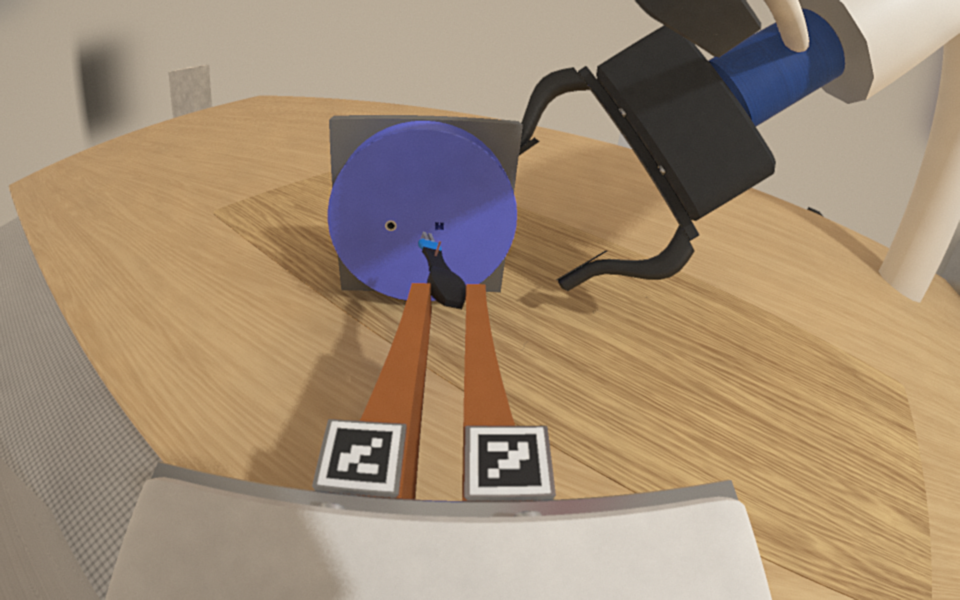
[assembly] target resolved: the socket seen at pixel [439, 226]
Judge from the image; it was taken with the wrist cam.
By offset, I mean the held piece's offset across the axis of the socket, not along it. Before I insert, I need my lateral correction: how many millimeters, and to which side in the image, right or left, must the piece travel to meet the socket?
6.3 mm, right
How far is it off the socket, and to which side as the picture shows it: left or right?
6.3 mm to the left
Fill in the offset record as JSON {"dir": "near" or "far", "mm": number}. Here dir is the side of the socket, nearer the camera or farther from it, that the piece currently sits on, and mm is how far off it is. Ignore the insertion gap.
{"dir": "near", "mm": 8.3}
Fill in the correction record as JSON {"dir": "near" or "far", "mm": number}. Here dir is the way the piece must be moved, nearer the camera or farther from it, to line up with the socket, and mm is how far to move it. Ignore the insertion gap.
{"dir": "far", "mm": 8.3}
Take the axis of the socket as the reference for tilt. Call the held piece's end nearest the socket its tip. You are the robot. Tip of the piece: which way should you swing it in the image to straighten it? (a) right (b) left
a
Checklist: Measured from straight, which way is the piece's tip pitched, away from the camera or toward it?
The tip is pitched 7° away from the camera.
